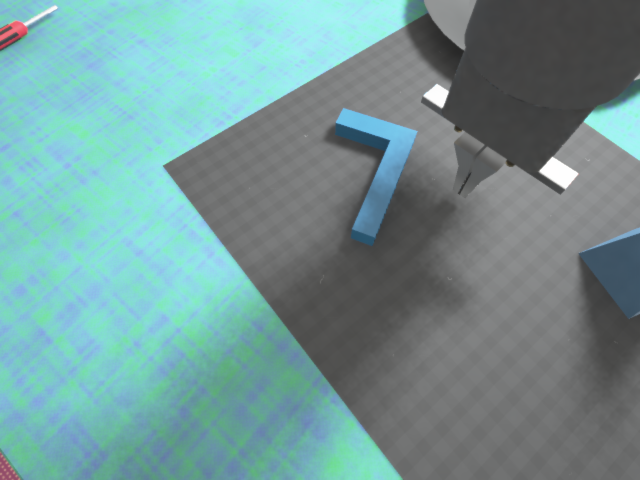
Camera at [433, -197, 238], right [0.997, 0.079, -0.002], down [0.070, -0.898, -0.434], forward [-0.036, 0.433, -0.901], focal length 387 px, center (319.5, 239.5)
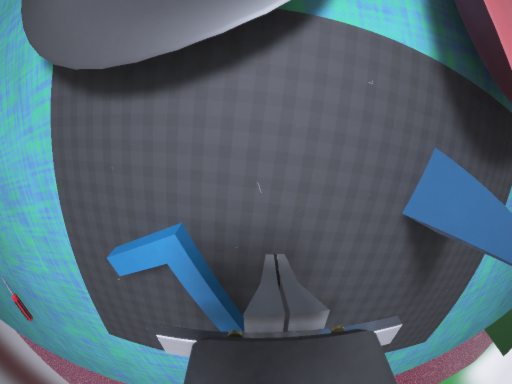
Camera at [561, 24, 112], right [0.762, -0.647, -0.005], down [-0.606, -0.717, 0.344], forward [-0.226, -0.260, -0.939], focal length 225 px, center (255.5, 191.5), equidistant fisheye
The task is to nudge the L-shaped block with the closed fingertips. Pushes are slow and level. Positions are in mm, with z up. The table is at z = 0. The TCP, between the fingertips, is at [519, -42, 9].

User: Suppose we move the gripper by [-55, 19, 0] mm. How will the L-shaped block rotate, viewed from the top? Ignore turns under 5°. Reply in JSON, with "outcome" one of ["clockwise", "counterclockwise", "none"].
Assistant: {"outcome": "none"}

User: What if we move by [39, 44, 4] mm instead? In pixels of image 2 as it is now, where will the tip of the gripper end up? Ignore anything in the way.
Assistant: [281, 154]
